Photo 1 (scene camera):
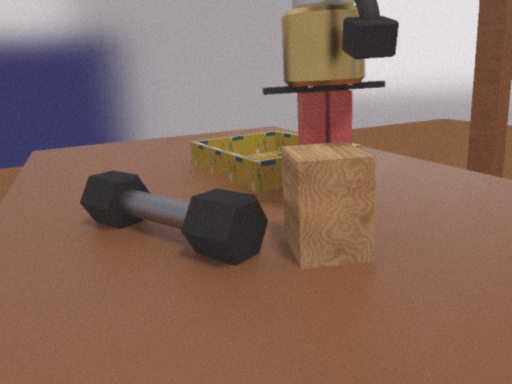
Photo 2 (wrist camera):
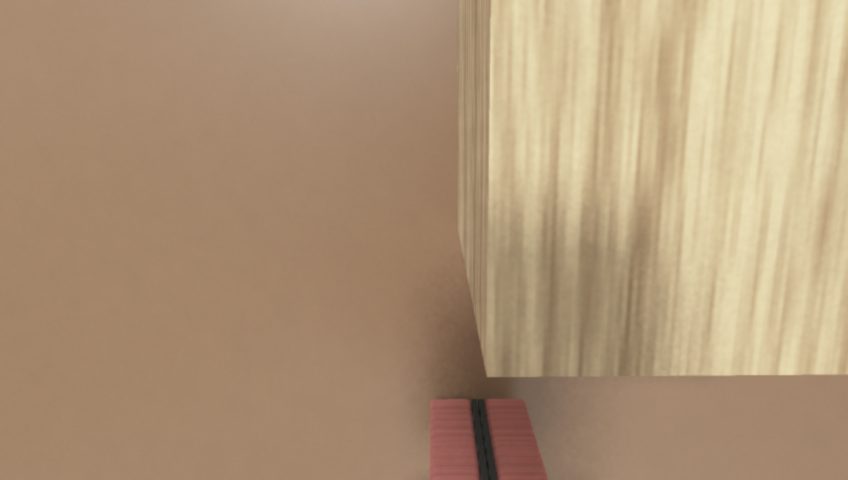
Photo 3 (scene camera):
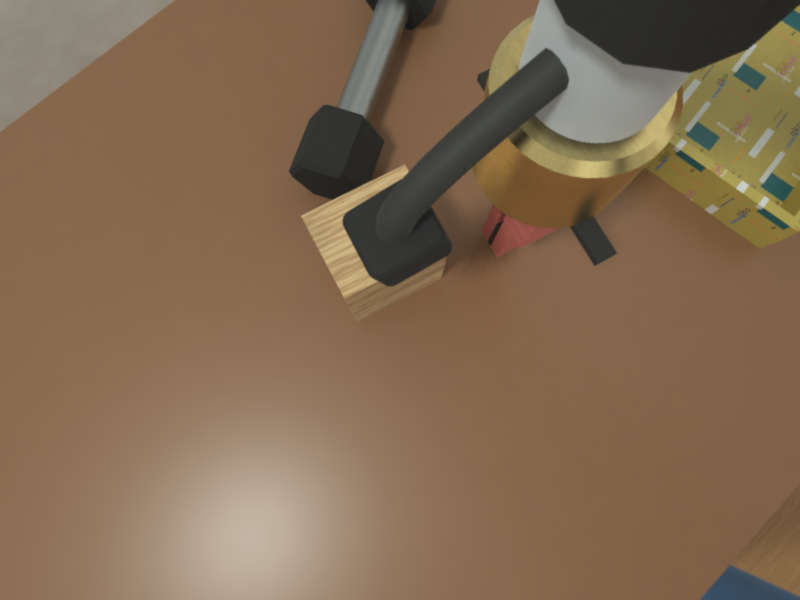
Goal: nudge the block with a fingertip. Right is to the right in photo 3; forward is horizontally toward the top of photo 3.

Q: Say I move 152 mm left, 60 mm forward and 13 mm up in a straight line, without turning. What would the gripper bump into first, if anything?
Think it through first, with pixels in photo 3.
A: Path of the gripper's tip: [502, 236] to [278, 146]
Height above the table: 9 mm to 21 mm
After 58 mm, a finger hits the block at [406, 175].
Answer: The block
